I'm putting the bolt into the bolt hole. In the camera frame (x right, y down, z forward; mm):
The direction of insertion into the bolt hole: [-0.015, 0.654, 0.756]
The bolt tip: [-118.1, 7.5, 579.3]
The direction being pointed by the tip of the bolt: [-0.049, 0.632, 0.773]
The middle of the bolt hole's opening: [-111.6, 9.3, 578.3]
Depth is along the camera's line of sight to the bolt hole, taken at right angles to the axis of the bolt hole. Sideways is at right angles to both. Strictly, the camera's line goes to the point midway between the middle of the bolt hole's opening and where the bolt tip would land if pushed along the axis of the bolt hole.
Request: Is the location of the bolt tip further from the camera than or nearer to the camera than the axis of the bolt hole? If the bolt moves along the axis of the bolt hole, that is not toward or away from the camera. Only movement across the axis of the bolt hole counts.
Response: further
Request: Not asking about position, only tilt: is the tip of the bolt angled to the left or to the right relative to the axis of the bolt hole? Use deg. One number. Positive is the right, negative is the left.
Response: -1
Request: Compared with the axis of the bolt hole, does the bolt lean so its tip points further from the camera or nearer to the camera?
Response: further
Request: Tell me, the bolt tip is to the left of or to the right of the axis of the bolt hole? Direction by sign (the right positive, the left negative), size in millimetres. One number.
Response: -5.6
